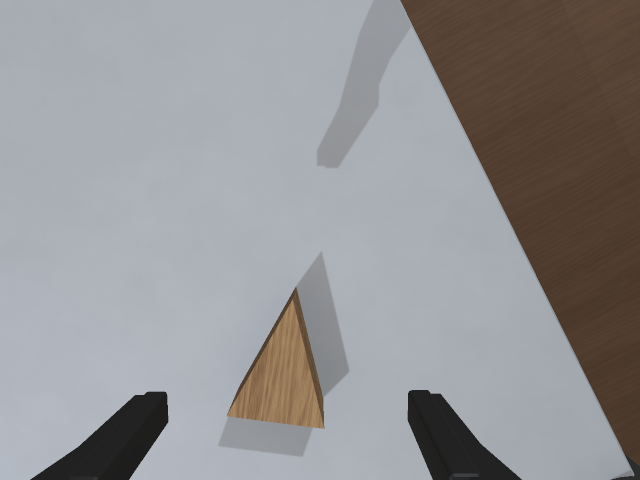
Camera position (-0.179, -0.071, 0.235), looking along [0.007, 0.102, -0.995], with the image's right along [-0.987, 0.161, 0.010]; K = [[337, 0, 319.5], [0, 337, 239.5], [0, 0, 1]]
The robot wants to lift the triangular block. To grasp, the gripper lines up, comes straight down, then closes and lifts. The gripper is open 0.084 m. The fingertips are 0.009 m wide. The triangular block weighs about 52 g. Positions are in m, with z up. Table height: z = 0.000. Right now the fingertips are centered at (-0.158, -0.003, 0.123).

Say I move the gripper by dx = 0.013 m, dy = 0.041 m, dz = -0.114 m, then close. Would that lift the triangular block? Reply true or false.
true
